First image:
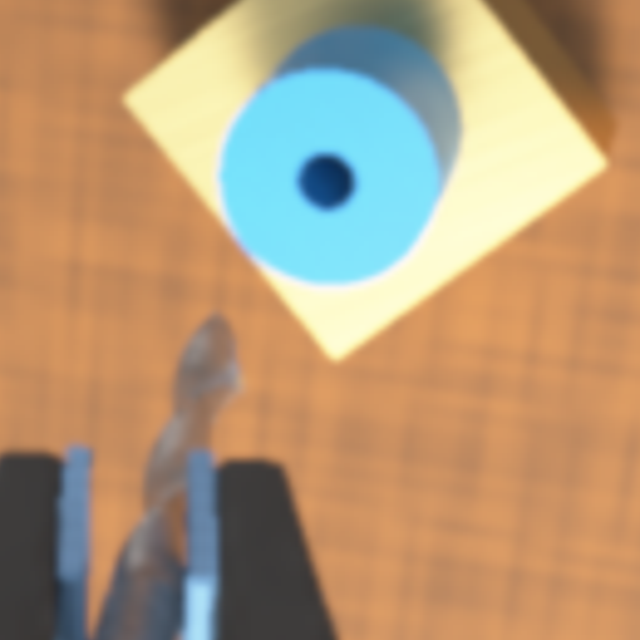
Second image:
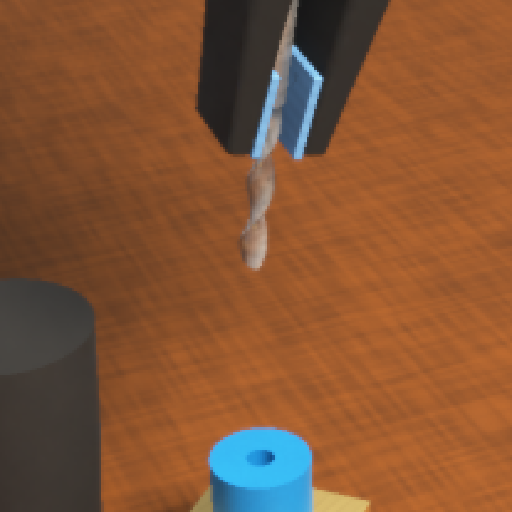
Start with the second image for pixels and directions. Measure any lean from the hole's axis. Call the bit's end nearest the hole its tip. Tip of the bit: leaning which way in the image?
Left

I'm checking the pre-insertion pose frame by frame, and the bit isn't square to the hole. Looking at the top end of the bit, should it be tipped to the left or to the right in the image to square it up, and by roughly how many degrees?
To the left, about 8°

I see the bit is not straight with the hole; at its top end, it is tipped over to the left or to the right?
It is tipped to the right.

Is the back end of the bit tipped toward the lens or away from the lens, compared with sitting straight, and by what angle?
Toward the lens, 7°

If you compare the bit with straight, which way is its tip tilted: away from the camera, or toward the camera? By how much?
Away from the camera, 7 degrees
